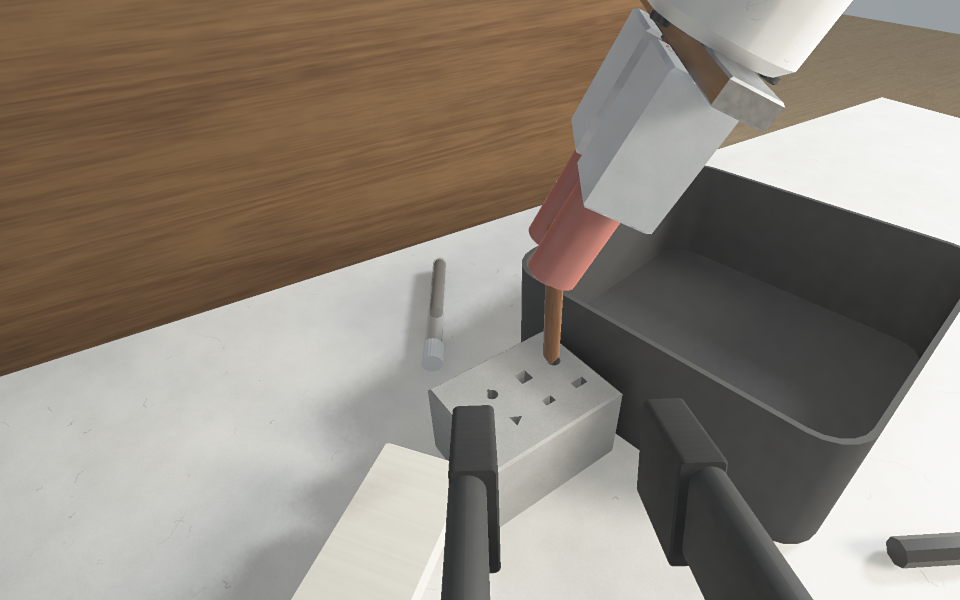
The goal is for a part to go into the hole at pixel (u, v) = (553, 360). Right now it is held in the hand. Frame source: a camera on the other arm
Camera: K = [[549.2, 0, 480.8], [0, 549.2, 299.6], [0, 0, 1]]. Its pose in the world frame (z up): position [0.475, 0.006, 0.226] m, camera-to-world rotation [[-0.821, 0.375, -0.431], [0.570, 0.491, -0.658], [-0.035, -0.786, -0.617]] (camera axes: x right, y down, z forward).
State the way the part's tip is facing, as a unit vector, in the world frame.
[-0.03, -0.02, -1.00]

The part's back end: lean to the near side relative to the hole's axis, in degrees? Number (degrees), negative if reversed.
2

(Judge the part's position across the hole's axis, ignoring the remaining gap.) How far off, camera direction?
35.9 mm too close to the camera.

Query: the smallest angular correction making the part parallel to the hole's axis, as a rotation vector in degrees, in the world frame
[1, -2, 0]

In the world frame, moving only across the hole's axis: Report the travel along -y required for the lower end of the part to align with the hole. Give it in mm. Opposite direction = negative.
25.4

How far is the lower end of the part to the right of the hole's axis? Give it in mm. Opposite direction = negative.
-1.1

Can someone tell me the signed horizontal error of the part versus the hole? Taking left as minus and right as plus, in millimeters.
-1.1 mm
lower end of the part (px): (550, 361)
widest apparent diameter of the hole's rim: 14 px
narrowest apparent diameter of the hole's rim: 10 px
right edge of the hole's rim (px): (560, 361)
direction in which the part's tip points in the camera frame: [0.05, 0.77, 0.64]
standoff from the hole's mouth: 34.6 mm
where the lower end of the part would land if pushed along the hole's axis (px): (547, 419)
